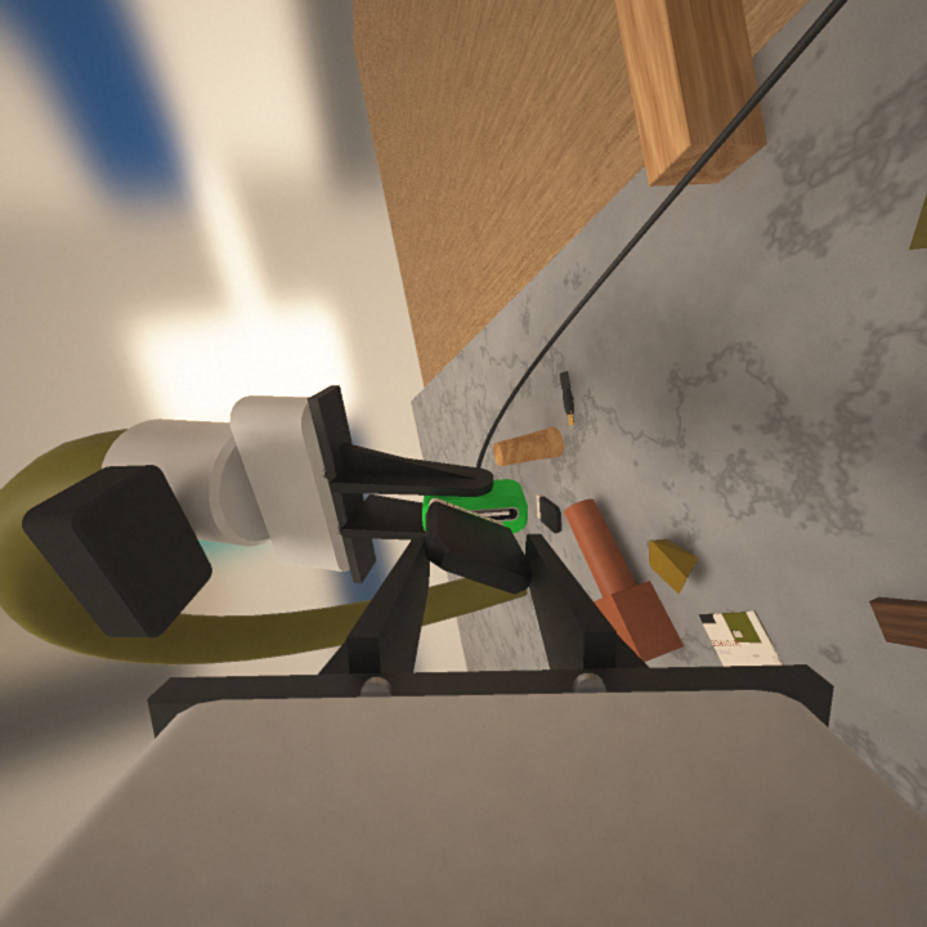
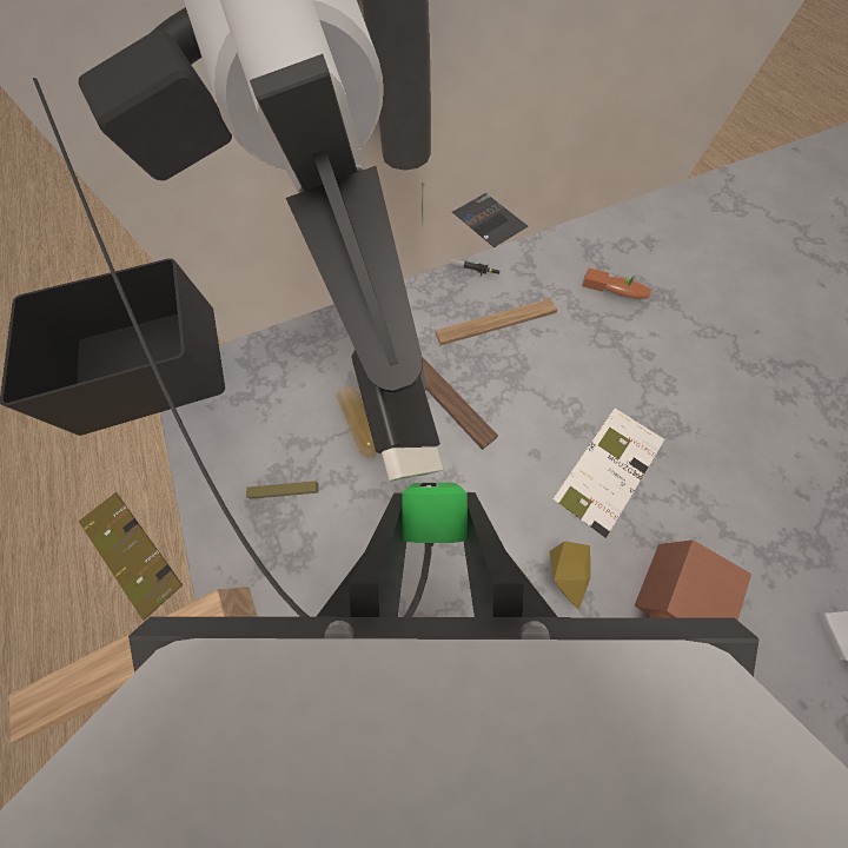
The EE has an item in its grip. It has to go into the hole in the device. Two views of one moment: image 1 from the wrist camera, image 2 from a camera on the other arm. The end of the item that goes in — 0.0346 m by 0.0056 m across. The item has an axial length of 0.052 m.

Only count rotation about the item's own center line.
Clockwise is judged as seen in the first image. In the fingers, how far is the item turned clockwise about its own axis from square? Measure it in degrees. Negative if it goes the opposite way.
+25
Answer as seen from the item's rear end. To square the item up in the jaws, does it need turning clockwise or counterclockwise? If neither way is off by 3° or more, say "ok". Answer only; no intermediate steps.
Counterclockwise
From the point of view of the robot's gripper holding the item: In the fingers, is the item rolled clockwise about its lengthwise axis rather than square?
Yes
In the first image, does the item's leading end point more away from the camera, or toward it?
Away
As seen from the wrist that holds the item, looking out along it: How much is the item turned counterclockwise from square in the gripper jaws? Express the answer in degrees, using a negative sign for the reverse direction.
-25
